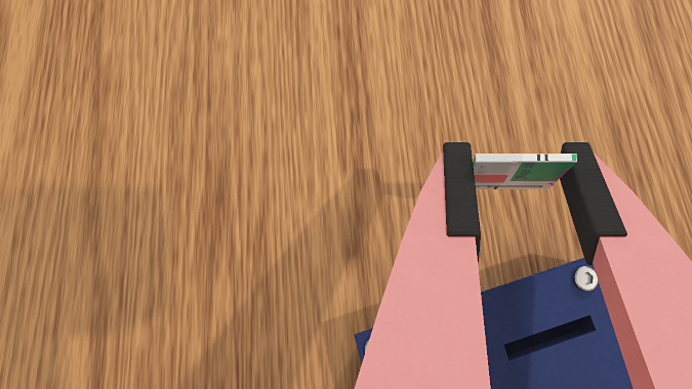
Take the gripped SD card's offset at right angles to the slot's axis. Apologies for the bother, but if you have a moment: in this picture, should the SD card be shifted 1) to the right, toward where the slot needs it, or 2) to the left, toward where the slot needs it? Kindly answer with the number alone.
1
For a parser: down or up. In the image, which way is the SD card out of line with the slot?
up
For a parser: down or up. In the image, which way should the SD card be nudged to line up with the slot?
down
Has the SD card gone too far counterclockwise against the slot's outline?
No
